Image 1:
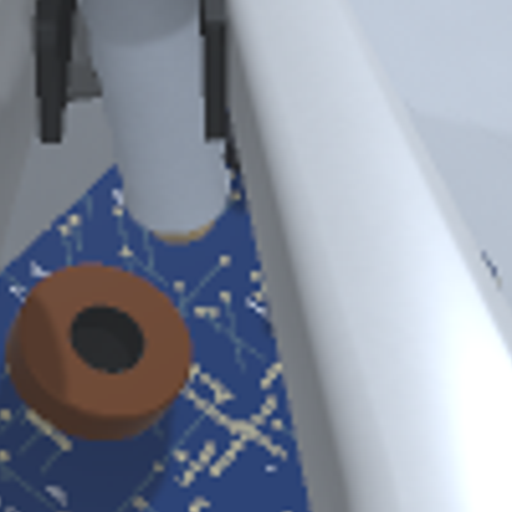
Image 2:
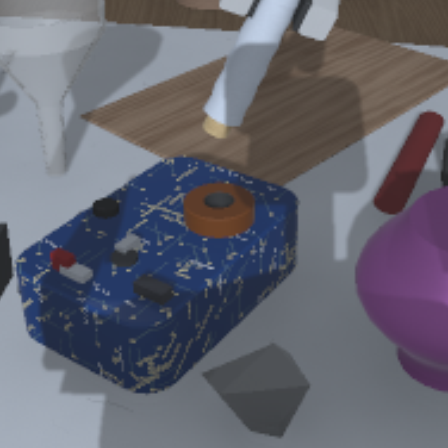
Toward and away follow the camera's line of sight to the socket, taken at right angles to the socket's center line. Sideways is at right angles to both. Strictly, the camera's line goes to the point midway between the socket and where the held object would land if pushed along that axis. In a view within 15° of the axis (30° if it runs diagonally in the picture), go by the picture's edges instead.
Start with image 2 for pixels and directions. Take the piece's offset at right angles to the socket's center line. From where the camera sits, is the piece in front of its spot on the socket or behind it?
in front
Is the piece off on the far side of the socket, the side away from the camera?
No
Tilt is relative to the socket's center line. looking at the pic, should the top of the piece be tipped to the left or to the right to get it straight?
left
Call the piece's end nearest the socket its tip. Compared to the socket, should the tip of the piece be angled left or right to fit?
Right.
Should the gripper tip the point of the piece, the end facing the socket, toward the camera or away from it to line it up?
Away from it
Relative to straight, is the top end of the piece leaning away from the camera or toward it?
It leans 1.7 degrees away from the camera.
